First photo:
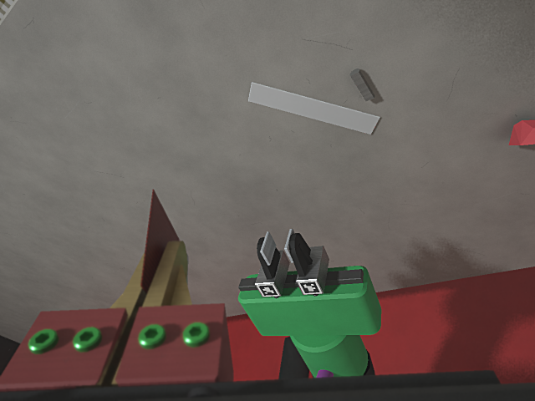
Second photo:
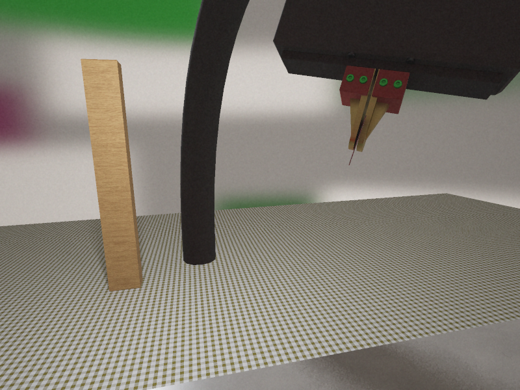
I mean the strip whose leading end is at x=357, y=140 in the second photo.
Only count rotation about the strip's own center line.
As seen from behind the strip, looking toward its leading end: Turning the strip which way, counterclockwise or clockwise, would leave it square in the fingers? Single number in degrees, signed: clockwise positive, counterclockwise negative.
4

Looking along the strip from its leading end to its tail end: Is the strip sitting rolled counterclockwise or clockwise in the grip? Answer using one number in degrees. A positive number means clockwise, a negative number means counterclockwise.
4

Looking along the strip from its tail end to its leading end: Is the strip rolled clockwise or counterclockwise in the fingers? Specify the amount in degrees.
4° counterclockwise
